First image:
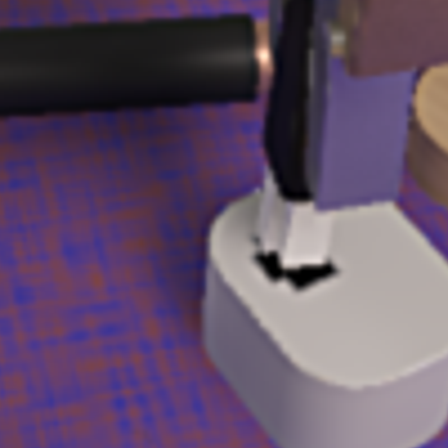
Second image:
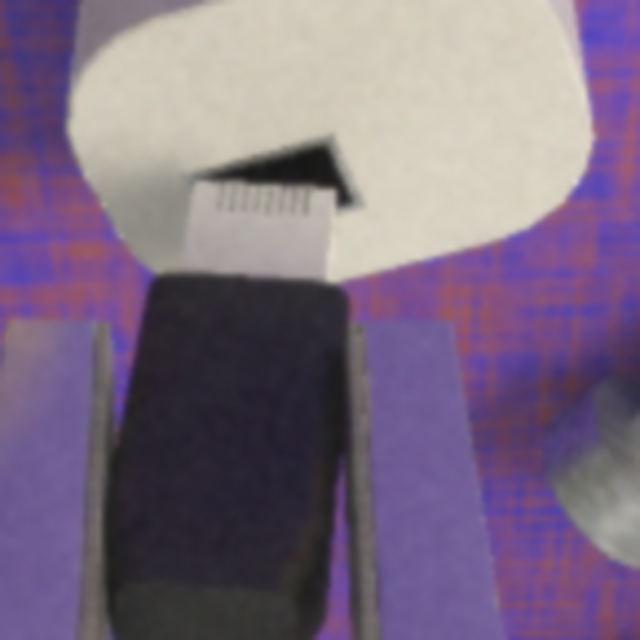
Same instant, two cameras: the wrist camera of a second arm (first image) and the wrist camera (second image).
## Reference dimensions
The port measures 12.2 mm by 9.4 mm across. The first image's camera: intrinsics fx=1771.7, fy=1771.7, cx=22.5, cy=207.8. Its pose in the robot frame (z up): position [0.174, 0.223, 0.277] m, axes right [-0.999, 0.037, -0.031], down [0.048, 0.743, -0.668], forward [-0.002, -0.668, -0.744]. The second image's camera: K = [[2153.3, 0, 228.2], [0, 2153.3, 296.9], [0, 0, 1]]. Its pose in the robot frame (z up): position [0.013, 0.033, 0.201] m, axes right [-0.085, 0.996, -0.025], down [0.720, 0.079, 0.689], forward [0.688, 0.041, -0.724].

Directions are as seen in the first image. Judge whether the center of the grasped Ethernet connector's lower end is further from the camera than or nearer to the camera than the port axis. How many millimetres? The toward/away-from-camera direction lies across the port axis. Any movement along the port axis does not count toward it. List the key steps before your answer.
The first image: tip at (294, 240), port at (294, 254)
The second image: tip at (265, 215), port at (273, 191)
Let g be the gap along the axis, d the offset away from the first image's camera, and s the offset to the right in the first image
s ≈ -0.4 mm
In the first image it looks 2.3 mm out along the axis: 0.65 g + 0.76 d = 2.3
In the second image it looks 2.0 mm out along the axis: 0.65 g - 0.24 d - 0.72 s = 2.0
Solving: g = 2.9 mm, d = 0.6 mm
=> Further, 0.6 mm
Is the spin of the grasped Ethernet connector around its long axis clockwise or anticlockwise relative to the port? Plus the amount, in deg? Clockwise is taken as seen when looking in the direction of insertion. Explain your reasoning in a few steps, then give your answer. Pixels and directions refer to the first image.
Across its tip, its midline runs from (266, 241) to (321, 238)
Matched to the port, that would run from (270, 248) to (317, 231)
So it's rolled about 21° clockwise
=> Clockwise, 21 degrees
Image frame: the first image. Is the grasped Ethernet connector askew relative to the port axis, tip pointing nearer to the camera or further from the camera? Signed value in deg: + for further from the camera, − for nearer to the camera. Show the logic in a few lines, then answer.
Tip at (294, 240)
10 mm back along its center line: (303, 193)
If it were straight, that would be at (299, 196)
The difference has a component of 4.5 px further from the camera
At about 4.84 px/mm, that's 4.5 / 4.84 = 0.9 mm
Its rear end leans asin(0.9 / 10) = 5° that way, so its tip points nearer to the camera
=> -5
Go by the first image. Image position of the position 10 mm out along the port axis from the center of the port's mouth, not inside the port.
(300, 212)
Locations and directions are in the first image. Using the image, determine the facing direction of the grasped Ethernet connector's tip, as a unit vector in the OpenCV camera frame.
[-0.03, 0.73, 0.69]
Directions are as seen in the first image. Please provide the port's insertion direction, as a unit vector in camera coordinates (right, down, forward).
[0.03, 0.67, 0.74]
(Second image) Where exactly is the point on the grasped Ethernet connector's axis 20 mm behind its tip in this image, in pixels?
(242, 373)
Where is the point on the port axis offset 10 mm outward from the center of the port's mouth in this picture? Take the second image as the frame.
(272, 272)
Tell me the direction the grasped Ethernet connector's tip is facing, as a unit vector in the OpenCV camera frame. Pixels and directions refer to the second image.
[0.10, -0.63, 0.77]
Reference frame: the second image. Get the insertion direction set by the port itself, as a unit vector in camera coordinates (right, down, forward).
[0.02, -0.69, 0.72]
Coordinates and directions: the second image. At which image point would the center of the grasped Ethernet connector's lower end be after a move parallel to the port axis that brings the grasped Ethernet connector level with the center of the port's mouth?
(265, 193)
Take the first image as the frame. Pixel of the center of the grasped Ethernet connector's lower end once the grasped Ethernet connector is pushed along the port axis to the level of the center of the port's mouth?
(292, 251)
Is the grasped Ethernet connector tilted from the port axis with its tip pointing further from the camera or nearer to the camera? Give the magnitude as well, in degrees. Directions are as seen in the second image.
Further, 4 degrees
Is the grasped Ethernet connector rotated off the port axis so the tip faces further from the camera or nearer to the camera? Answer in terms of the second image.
Further
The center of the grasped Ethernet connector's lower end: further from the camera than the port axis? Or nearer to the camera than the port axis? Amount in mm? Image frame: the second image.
Further, 0.2 mm
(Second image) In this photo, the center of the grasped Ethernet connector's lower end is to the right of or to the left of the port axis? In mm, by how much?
Left, 0.7 mm
